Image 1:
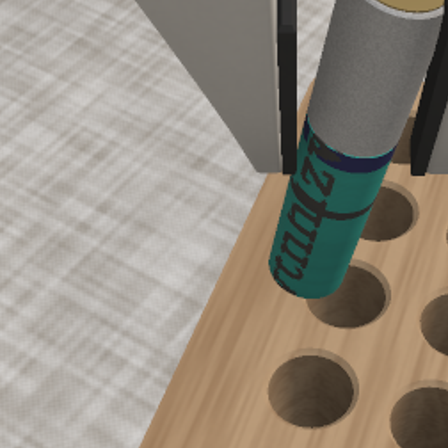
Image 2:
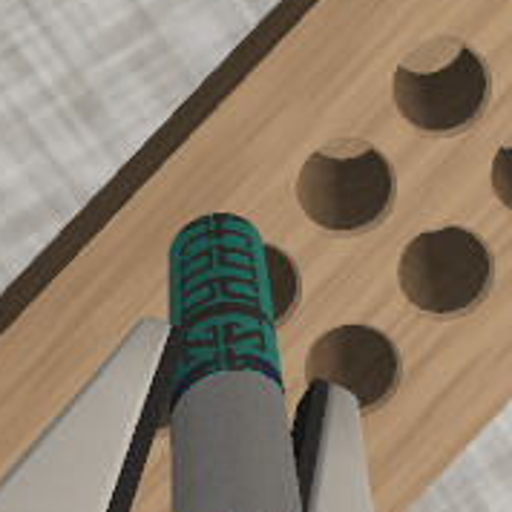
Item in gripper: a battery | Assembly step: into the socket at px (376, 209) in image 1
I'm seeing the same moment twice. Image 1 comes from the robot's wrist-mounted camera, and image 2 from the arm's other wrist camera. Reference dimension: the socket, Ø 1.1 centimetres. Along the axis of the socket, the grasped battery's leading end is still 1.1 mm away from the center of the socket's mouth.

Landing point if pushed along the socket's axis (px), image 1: x=305, y=273
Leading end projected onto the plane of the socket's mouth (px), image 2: x=216, y=247
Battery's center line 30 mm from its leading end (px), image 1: x=362, y=96
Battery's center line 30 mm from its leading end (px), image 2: x=231, y=444
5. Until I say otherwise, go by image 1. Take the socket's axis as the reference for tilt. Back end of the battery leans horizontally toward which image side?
Right
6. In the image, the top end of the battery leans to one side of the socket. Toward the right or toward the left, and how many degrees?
Toward the right, 11°
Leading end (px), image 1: x=306, y=268
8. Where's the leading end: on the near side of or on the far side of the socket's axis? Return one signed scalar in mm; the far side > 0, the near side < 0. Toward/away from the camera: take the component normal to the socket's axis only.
-12.8
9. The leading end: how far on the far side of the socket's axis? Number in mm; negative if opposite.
-12.8
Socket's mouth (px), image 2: x=344, y=188
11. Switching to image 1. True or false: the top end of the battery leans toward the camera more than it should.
True
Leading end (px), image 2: x=215, y=251
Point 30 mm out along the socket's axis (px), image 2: x=345, y=323
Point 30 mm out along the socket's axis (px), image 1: x=398, y=17
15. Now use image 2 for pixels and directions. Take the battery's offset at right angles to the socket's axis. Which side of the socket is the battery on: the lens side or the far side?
the far side
